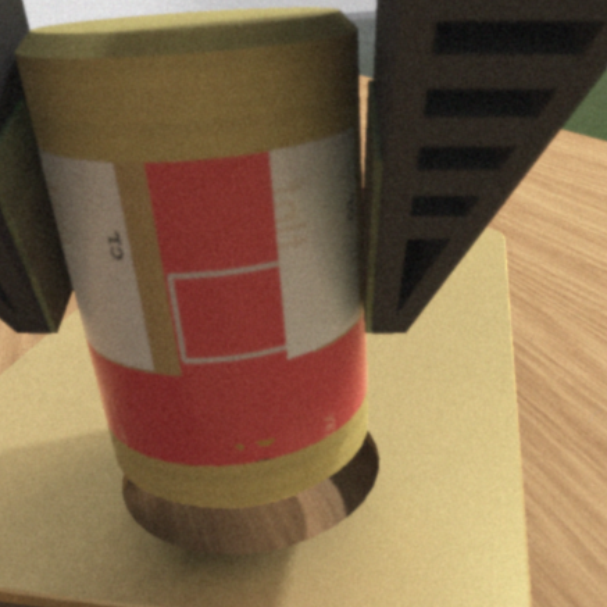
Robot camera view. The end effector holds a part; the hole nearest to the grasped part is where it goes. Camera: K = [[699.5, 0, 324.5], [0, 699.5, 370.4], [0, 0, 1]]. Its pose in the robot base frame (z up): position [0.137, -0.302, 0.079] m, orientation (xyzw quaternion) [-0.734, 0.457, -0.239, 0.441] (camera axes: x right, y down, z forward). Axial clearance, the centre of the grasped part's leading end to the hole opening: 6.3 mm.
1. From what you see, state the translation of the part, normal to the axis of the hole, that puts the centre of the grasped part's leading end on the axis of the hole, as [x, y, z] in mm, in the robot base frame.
[1.2, 0.1, 0.0]
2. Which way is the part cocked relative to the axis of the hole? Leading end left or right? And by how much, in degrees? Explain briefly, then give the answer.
Leading end at [244, 434]
50 mm back along its center line: [198, 92]
If it were straight, that would be at [198, 92]
The difference has a component of 0.3 px right
At about 8.4 px/mm, that's 0.3 / 8.4 = 0.0 mm
Its back end leans asin(0.0 / 50) = 0° that way
Answer: 0°
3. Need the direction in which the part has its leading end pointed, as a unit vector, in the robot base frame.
[0.00, 0.00, -1.00]
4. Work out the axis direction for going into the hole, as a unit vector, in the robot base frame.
[0.00, 0.00, -1.00]
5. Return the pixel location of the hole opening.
[252, 462]
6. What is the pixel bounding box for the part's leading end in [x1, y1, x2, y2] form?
[130, 377, 355, 508]
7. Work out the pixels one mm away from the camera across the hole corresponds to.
3.7
